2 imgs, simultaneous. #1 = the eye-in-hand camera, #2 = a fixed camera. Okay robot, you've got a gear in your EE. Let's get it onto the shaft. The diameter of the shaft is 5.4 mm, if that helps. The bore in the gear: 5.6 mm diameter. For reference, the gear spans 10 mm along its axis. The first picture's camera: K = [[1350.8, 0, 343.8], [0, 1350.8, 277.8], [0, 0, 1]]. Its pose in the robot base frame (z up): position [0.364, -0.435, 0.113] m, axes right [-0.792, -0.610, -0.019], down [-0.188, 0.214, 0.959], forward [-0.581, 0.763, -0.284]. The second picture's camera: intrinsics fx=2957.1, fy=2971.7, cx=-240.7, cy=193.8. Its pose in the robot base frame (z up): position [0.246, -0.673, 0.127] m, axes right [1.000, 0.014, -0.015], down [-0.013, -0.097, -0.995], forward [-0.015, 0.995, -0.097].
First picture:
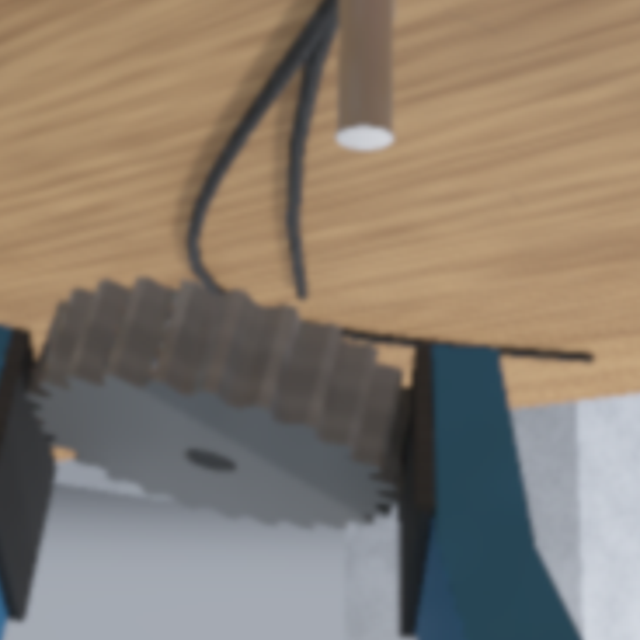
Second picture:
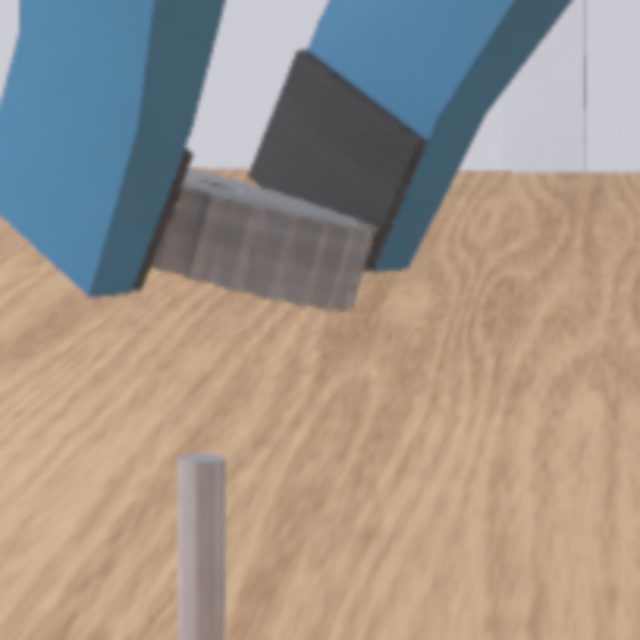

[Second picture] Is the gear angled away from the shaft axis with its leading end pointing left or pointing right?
left

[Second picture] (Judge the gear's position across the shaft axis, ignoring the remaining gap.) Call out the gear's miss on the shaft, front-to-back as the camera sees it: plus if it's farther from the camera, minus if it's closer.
+17.6 mm

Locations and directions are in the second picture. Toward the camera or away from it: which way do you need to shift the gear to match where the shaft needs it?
Toward
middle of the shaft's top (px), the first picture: [364, 138]
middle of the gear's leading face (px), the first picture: [236, 368]
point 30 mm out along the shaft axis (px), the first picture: [359, 453]
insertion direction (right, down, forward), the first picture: [0.02, -0.96, 0.28]
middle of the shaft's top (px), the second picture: [201, 458]
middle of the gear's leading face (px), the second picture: [198, 266]
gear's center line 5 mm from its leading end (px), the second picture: [210, 225]
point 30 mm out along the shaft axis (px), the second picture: [201, 194]
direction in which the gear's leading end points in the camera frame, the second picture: [-0.26, 0.96, 0.11]
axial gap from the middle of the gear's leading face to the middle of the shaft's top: 19.7 mm
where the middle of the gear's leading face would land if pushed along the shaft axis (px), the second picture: [198, 430]
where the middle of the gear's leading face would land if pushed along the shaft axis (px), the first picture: [244, 183]
